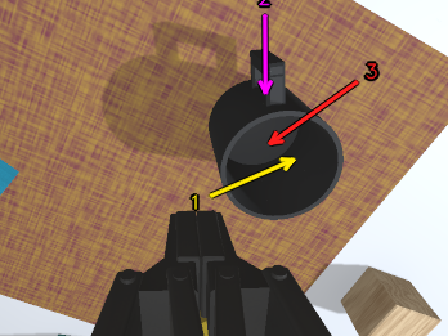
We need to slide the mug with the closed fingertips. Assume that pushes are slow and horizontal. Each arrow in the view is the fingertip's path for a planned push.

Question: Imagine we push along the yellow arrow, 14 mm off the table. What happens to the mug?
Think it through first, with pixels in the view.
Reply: The push goes from [211, 195] to [293, 160].
In the view, it goes mostly right.
The center of mass is at [264, 133]. Projected to the push's height, it's at [258, 124].
The push's line passes below the center of mass.
Pushing right, below the center of mass, turns it counterclockwise.
Answer: It slides, and turns counterclockwise by about 55° (seen from above).
